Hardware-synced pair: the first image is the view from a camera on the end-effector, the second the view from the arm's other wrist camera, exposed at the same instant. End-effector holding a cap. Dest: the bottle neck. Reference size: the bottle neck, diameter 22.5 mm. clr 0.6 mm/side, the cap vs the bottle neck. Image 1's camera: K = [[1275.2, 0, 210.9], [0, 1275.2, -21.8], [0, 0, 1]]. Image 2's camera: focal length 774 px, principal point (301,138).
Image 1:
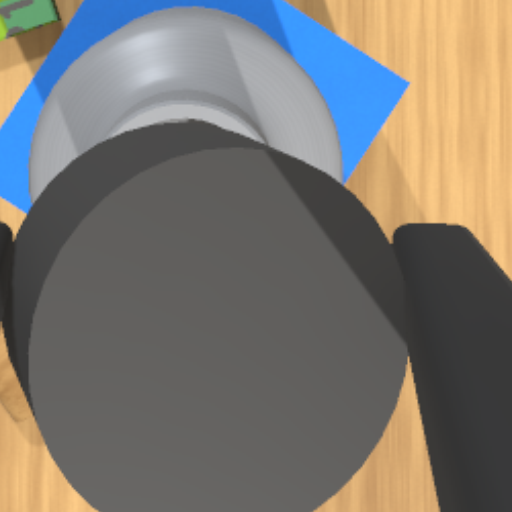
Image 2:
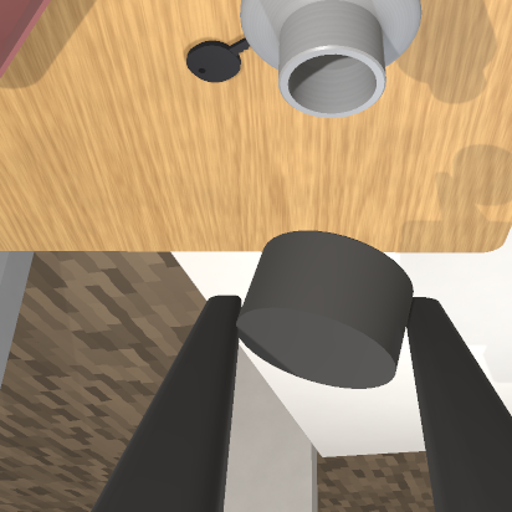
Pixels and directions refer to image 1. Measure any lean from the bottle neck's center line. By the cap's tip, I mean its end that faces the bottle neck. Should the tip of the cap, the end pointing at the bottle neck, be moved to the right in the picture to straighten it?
Yes
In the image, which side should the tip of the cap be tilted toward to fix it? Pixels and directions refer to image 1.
Right
